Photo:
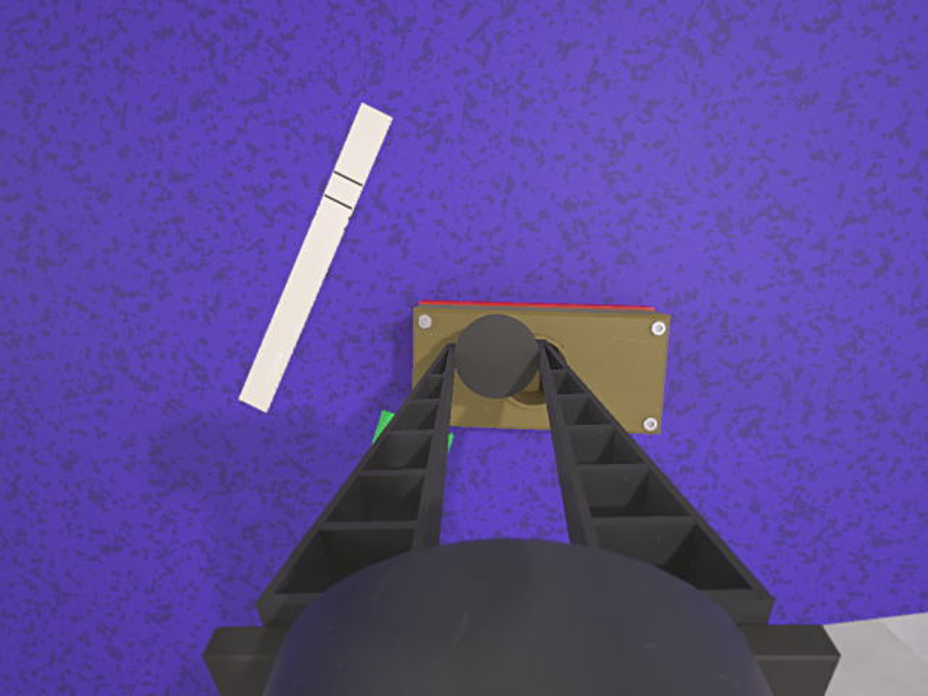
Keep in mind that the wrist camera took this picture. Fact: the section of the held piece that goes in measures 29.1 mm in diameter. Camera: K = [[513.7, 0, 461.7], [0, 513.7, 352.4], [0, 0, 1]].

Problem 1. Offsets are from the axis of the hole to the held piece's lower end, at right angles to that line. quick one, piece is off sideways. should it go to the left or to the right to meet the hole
to the right
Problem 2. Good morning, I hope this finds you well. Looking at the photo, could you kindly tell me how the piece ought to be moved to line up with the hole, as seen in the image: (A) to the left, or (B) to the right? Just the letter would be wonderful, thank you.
B
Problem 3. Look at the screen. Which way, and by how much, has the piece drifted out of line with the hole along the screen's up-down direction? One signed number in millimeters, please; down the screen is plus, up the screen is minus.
-12.6 mm
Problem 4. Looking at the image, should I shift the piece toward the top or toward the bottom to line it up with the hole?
Shift it toward the bottom of the image.
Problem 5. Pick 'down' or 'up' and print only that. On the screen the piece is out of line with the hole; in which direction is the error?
up
